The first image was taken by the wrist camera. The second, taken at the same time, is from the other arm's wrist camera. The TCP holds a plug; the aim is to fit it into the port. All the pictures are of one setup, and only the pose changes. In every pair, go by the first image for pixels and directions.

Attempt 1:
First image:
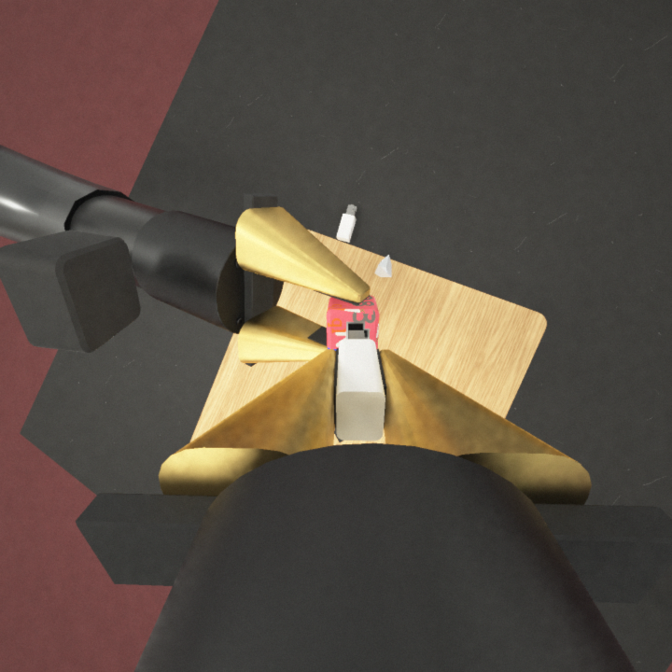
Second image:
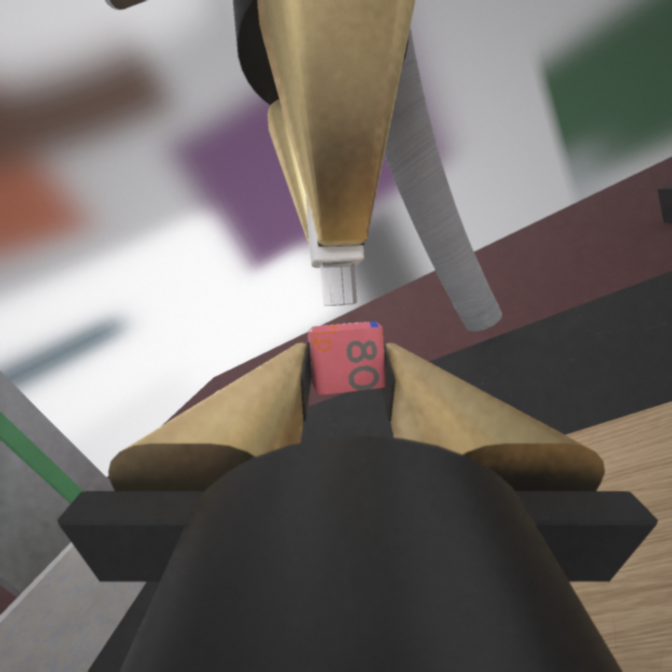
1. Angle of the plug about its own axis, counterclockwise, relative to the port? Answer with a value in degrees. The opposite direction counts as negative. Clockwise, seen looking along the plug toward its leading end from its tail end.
0

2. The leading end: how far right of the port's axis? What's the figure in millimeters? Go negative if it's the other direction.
0.0

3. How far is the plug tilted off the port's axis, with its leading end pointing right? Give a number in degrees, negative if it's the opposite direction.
0

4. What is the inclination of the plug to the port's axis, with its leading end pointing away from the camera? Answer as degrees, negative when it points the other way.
0

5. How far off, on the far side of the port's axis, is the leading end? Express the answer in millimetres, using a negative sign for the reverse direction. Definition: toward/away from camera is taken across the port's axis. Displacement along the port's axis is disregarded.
0.0

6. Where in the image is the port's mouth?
[355, 335]

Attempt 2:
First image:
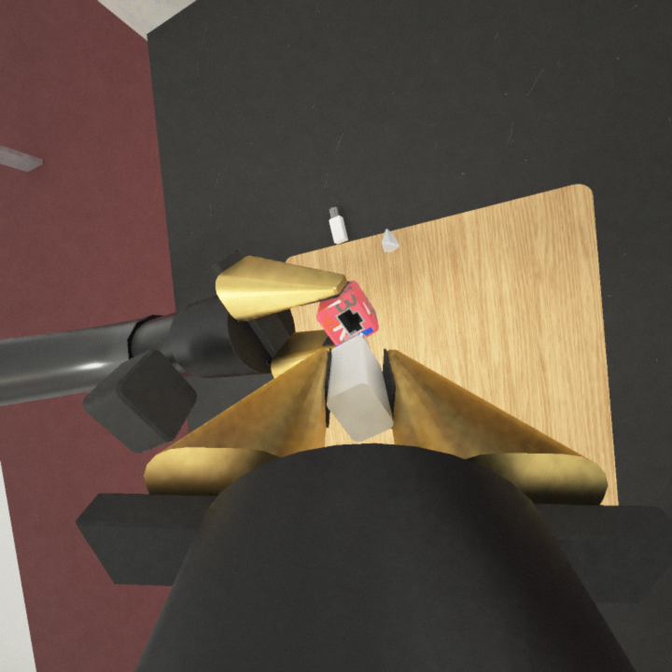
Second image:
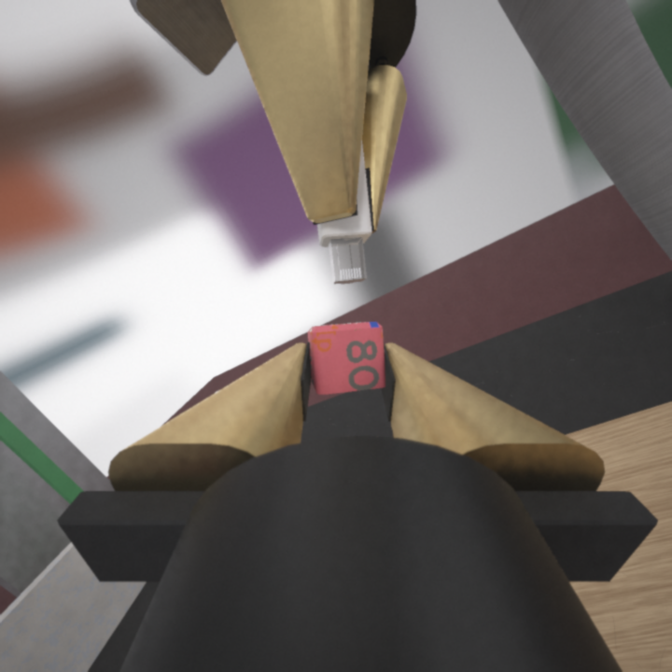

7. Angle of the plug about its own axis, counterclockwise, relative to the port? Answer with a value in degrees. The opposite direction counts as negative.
-2

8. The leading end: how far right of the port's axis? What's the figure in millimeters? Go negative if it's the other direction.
+2.2

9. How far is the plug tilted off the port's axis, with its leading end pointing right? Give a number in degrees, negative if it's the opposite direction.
0

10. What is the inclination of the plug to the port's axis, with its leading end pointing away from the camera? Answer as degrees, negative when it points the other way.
+2

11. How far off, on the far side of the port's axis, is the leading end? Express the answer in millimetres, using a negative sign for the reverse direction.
+3.7

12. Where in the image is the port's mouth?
[350, 322]

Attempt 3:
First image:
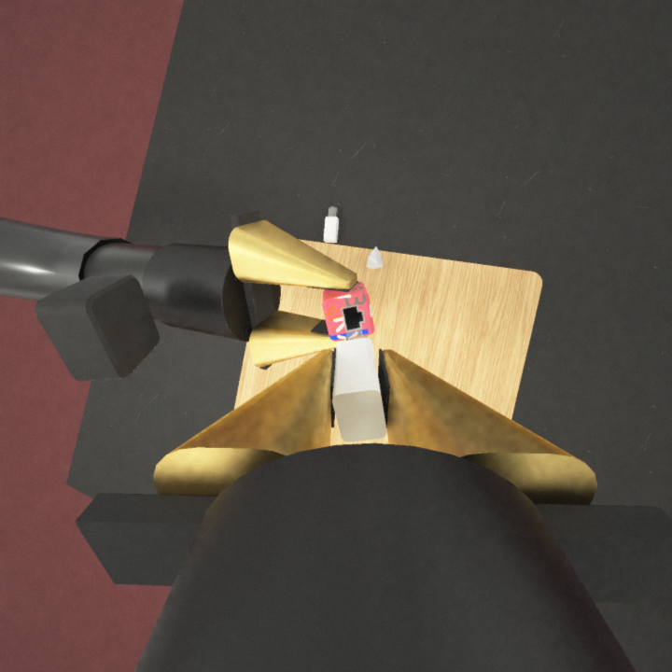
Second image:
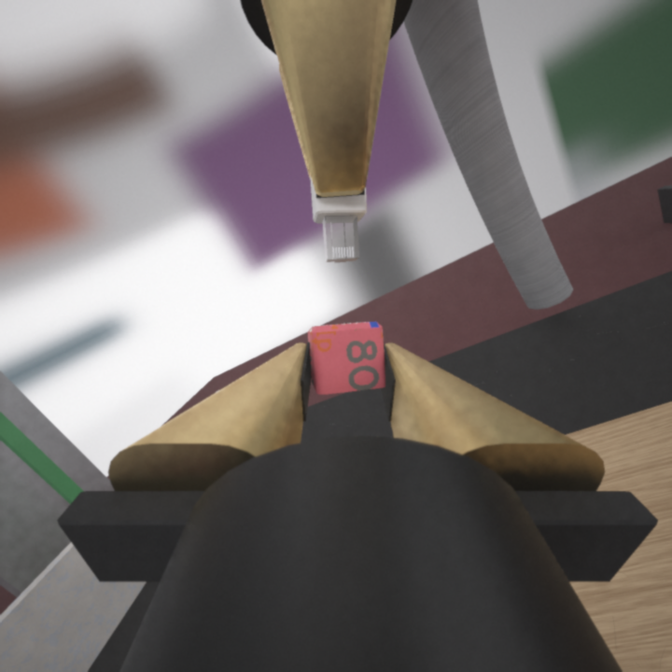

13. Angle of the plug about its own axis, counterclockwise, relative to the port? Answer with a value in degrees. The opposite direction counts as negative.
-1

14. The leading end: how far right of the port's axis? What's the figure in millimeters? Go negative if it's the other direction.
+0.1

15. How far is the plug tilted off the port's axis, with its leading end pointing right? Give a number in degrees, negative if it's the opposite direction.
+3

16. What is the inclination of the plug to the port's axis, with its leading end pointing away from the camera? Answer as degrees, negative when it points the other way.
0

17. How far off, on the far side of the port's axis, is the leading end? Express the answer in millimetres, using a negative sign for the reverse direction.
+2.0

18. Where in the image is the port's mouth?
[351, 318]

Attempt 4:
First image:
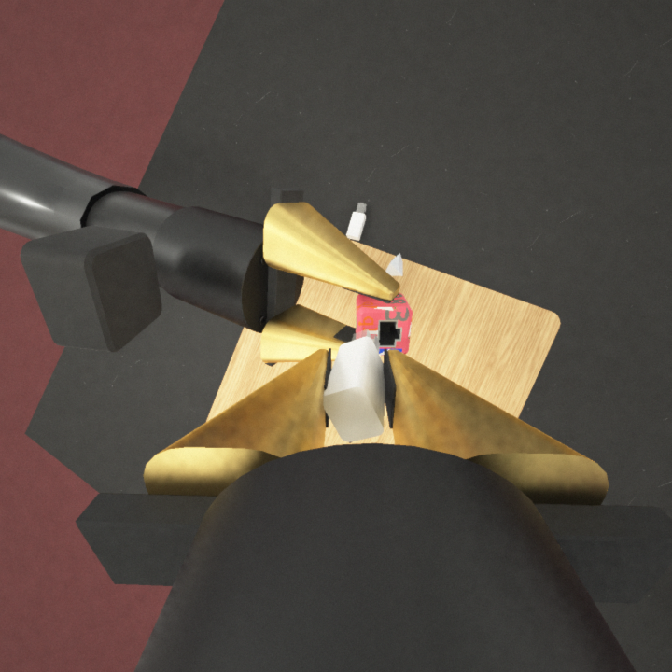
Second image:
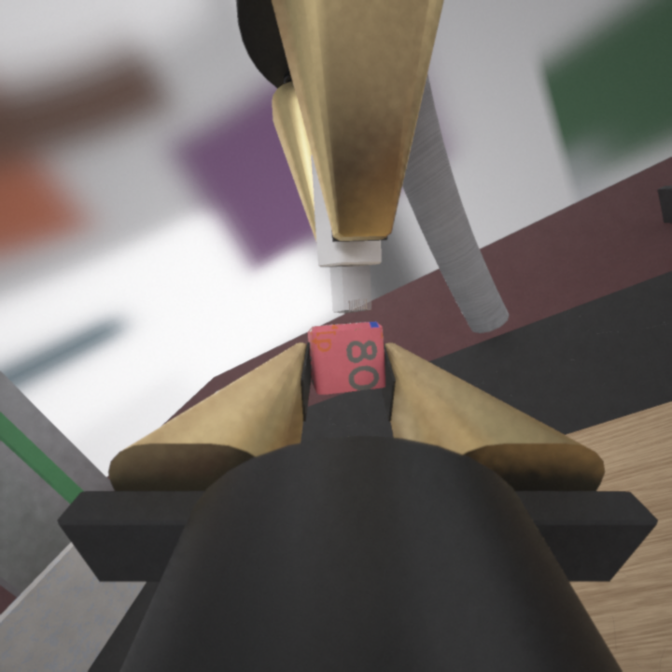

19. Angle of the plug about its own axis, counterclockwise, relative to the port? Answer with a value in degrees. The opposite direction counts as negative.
+25

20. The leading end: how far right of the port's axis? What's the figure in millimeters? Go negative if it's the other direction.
-9.9

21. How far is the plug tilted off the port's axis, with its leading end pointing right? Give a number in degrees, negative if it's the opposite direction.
+8

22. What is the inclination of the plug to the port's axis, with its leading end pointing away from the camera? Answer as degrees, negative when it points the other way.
+2

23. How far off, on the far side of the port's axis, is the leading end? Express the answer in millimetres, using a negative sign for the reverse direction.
0.0

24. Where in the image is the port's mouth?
[387, 333]
